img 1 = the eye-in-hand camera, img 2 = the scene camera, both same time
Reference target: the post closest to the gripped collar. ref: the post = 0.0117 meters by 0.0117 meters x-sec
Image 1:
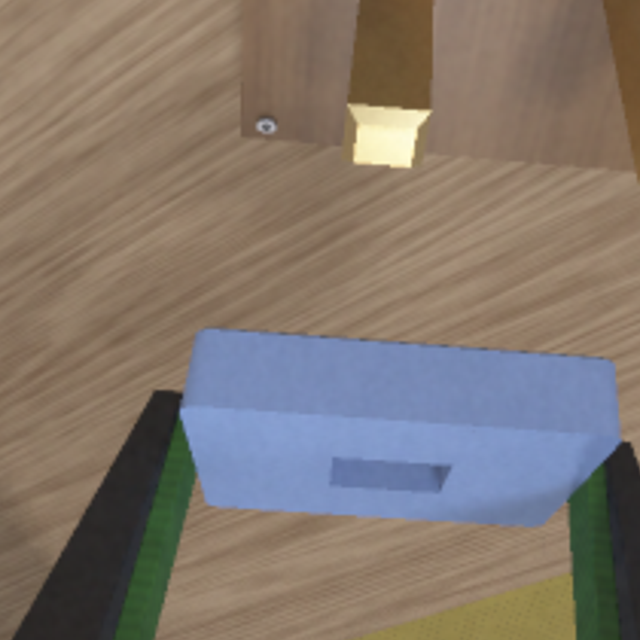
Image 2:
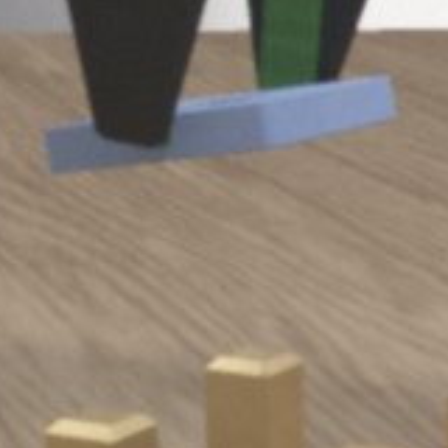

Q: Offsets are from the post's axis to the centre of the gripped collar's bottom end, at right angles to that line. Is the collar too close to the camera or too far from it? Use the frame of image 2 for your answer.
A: Too close
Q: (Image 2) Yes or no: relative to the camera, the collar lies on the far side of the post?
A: No
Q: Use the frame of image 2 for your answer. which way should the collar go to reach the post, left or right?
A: right
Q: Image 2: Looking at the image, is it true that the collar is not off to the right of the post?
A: Yes
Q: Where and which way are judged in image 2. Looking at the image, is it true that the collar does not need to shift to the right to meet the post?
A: No
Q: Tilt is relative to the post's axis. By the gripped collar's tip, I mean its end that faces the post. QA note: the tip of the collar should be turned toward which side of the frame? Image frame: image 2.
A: Left
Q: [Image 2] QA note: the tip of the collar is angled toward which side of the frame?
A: Right
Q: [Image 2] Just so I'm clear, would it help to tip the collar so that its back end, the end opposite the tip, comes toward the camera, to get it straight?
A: Yes
